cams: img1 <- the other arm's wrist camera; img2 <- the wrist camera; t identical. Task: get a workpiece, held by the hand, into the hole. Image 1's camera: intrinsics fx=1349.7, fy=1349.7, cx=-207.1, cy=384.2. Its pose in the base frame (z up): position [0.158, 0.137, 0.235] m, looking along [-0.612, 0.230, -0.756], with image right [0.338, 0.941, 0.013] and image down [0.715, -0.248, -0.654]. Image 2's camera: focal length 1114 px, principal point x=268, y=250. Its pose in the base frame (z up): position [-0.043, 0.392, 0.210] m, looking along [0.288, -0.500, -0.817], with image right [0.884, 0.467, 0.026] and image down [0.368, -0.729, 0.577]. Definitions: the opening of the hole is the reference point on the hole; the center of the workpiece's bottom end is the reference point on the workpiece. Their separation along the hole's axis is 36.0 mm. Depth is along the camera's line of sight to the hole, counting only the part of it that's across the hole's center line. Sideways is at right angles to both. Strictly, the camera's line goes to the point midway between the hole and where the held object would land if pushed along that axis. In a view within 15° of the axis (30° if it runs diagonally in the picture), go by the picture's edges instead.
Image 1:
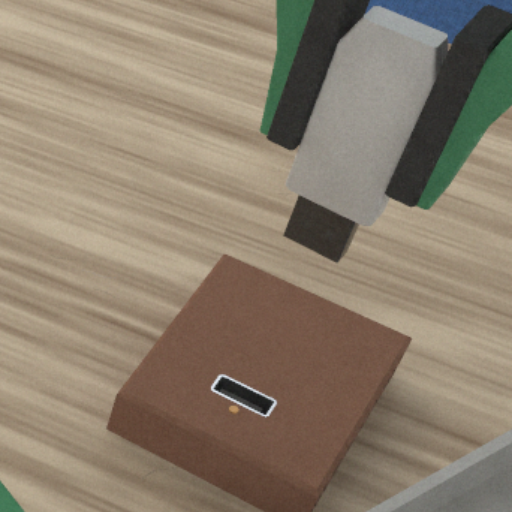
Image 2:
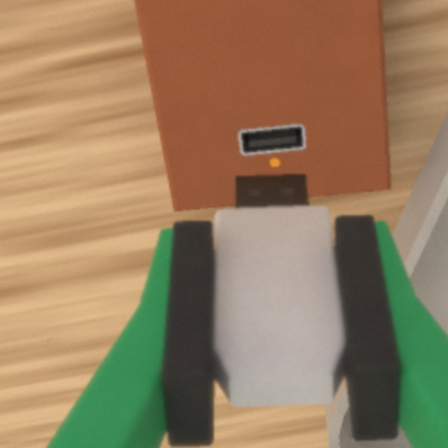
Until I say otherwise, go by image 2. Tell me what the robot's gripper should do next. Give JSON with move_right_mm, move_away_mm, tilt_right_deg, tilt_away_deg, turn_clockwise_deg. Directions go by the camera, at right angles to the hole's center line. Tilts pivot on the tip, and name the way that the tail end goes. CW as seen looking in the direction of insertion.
{"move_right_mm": 0.7, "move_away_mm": 11.6, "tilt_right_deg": 0, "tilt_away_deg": 0, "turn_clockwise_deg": -5}
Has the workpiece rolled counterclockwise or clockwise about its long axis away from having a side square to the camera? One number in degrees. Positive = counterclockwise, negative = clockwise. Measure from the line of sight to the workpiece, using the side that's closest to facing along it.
-1
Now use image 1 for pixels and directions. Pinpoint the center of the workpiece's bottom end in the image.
x=314, y=244
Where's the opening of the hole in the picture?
x=243, y=395
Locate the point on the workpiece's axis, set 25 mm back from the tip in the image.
x=355, y=146
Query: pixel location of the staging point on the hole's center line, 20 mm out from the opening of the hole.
x=269, y=332
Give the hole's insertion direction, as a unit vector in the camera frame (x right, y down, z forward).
[-0.01, 0.65, 0.76]
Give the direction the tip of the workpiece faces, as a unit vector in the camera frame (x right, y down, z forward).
[-0.01, 0.65, 0.76]
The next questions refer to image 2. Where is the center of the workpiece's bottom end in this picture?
x=270, y=185
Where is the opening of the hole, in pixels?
x=272, y=139
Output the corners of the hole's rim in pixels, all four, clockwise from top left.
x=240, y=132, x=301, y=126, x=303, y=146, x=243, y=153
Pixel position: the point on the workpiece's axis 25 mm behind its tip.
x=275, y=272
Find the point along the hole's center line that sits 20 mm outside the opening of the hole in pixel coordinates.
x=275, y=192
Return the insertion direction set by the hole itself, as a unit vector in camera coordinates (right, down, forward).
[-0.03, -0.58, 0.82]
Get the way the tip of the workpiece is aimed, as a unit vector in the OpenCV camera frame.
[-0.03, -0.58, 0.82]
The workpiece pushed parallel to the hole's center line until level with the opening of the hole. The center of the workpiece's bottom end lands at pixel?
x=265, y=88
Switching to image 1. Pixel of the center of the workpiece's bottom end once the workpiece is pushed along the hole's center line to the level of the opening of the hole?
x=265, y=363
